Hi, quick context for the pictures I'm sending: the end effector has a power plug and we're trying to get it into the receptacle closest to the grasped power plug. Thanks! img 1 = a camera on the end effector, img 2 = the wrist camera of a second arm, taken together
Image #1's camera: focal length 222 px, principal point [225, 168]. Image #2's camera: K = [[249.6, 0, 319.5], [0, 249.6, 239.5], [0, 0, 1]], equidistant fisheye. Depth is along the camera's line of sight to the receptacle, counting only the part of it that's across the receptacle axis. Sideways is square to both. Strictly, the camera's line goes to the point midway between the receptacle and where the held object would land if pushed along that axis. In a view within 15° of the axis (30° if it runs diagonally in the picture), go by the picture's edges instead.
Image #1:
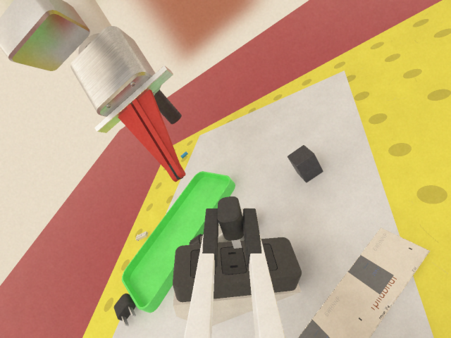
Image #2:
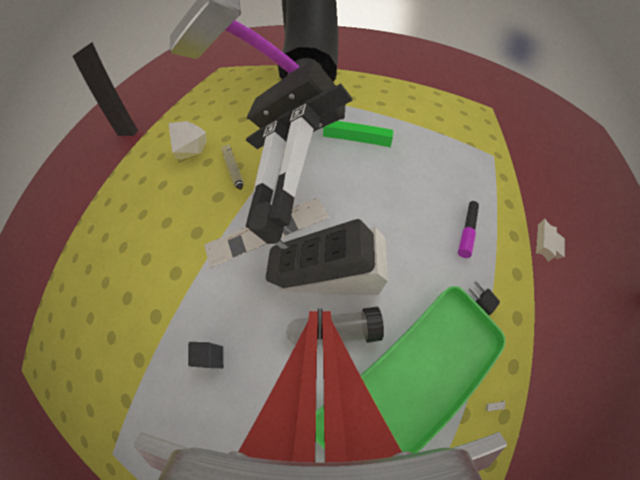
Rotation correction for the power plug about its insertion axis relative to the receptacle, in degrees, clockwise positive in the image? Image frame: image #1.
-6

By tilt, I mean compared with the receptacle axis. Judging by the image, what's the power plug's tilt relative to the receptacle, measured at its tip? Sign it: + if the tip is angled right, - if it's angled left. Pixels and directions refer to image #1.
12°

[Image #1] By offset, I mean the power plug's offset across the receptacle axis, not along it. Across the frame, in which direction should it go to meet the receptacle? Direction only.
left
